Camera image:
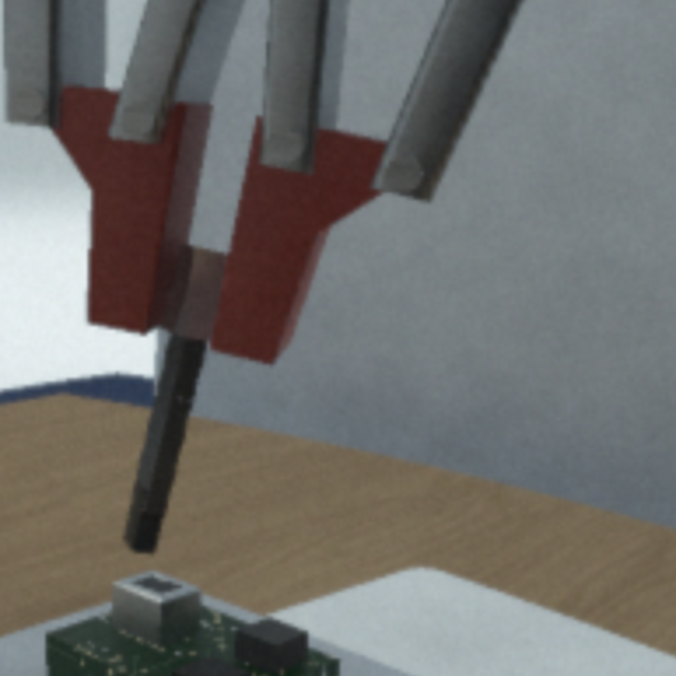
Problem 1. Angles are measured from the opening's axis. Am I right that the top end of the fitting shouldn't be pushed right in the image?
Yes
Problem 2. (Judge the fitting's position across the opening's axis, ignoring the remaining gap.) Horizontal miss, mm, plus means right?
-2.8 mm
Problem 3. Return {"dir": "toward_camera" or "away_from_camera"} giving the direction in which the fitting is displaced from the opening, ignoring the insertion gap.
{"dir": "away_from_camera"}
